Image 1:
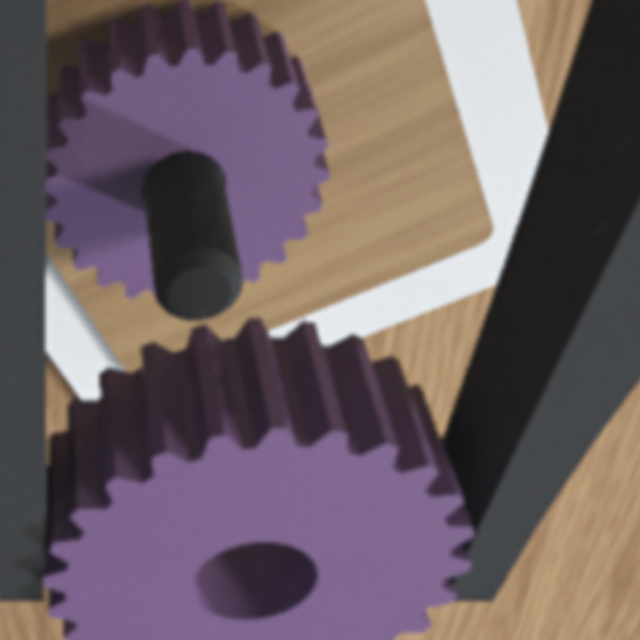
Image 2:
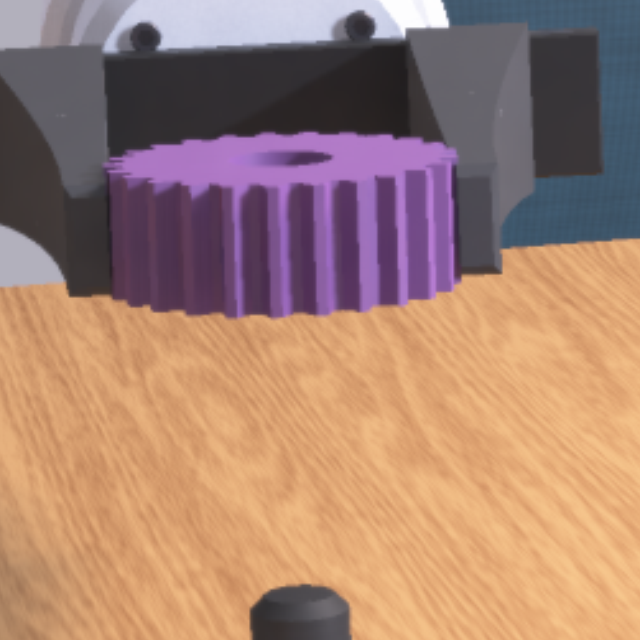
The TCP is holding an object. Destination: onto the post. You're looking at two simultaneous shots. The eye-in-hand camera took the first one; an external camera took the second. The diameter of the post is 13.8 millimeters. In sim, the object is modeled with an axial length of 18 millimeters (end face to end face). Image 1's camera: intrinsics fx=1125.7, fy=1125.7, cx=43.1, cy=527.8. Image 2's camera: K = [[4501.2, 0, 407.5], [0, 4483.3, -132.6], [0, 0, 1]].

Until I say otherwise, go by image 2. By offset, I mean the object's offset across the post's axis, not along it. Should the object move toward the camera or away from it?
toward
